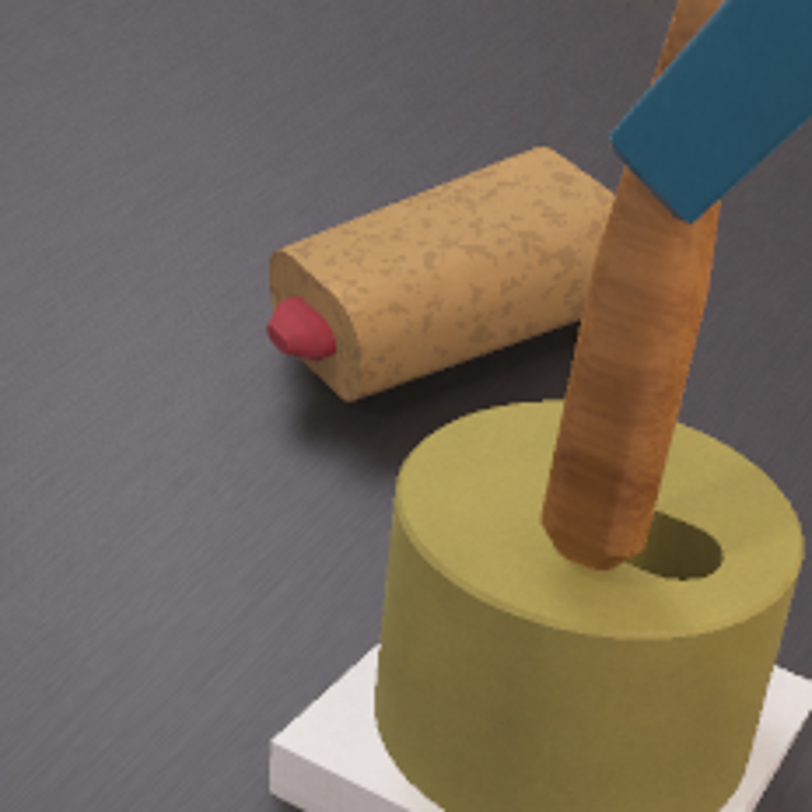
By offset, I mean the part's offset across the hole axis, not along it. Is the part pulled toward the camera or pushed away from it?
pulled
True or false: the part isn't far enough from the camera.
True
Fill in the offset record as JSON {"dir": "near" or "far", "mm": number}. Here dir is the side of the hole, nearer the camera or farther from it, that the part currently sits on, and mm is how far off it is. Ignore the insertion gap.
{"dir": "near", "mm": 11}
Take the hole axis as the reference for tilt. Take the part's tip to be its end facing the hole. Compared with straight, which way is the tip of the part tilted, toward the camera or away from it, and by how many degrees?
Toward the camera, 6°
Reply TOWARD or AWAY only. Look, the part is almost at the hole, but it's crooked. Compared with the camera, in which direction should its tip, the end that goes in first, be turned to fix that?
AWAY
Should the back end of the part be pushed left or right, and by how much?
Left, 2°
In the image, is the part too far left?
Yes
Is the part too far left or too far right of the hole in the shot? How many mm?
Left, 10 mm
